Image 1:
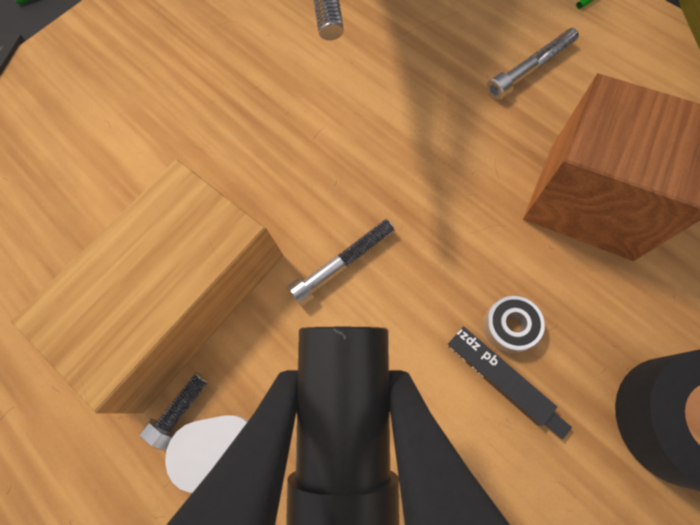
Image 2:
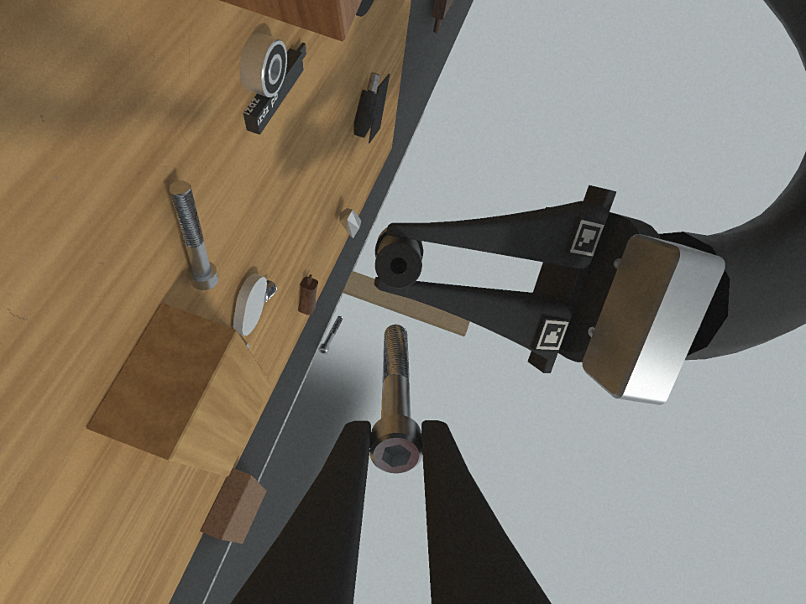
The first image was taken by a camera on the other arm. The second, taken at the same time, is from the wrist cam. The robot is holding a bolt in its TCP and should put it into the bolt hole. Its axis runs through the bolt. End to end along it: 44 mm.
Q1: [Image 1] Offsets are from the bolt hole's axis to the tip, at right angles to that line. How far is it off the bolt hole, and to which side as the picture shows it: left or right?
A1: 3.0 mm to the left

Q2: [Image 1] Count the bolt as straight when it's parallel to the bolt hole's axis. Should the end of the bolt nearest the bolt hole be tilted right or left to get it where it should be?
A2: left

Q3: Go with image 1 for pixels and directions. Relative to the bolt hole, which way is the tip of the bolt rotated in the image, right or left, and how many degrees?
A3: Right, 8 degrees
